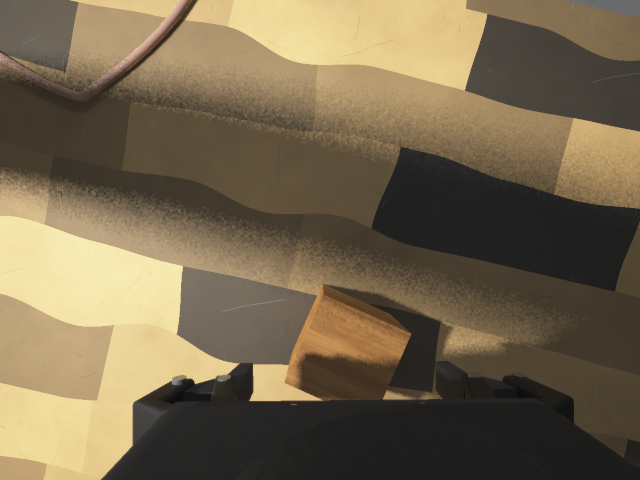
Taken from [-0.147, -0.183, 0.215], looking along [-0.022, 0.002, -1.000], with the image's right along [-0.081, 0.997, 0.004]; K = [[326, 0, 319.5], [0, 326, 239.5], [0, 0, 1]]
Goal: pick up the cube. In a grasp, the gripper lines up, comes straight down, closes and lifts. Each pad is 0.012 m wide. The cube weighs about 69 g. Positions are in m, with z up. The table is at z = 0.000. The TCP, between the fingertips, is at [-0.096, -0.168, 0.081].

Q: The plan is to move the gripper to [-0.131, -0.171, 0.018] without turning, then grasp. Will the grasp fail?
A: Yes.

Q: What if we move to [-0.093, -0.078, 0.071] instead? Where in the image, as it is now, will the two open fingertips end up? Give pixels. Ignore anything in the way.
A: [462, 391] and [631, 390]

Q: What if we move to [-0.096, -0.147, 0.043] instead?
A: [308, 352] and [450, 350]
